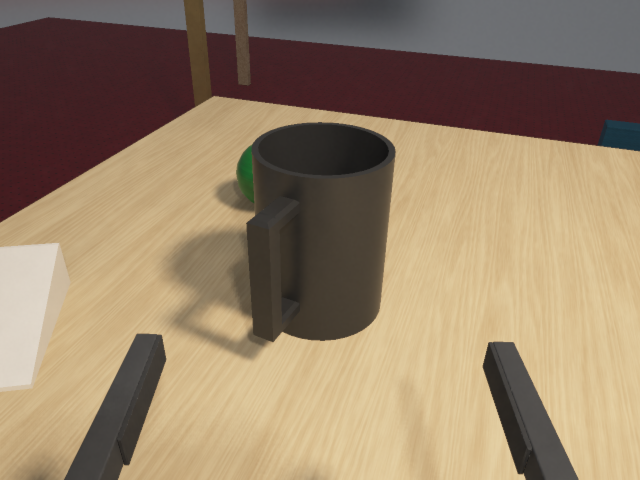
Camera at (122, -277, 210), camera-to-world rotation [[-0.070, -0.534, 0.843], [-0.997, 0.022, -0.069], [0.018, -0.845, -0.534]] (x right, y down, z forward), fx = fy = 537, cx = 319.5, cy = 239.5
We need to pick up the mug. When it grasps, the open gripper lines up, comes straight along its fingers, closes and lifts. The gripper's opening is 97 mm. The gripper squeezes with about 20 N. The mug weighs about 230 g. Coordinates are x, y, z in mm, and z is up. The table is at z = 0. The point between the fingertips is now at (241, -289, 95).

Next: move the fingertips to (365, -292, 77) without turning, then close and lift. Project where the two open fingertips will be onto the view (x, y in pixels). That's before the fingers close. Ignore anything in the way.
(217, 204) and (405, 208)

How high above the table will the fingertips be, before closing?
77 mm

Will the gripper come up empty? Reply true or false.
false
